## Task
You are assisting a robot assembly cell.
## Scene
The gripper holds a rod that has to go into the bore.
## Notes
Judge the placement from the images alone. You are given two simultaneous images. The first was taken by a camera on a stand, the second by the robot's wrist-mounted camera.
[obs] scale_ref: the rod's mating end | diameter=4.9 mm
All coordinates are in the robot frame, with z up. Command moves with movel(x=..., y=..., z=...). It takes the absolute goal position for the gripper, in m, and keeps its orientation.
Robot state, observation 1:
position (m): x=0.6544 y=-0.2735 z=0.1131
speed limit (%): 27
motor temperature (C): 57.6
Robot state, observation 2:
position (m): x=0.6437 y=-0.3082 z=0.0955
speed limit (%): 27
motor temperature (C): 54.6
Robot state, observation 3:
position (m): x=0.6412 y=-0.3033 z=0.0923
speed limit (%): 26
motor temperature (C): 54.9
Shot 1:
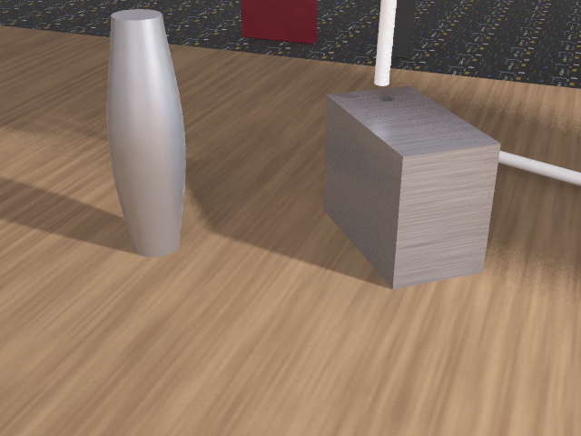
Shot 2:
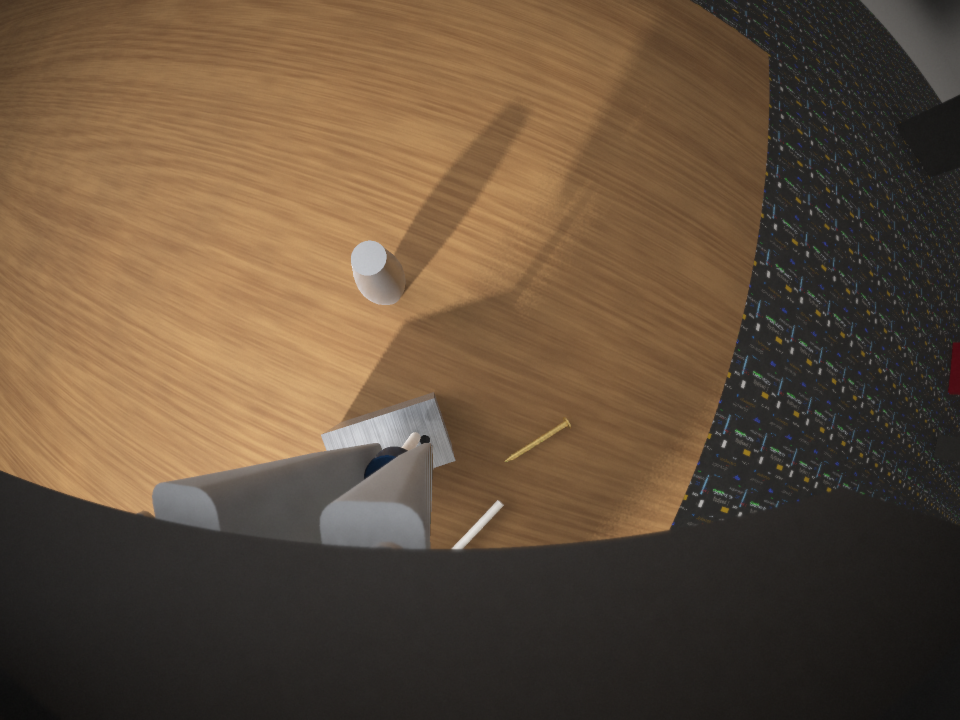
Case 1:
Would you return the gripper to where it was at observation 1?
movel(x=0.6544, y=-0.2735, z=0.1131)
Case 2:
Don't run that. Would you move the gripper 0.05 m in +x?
movel(x=0.6912, y=-0.3033, z=0.0923)
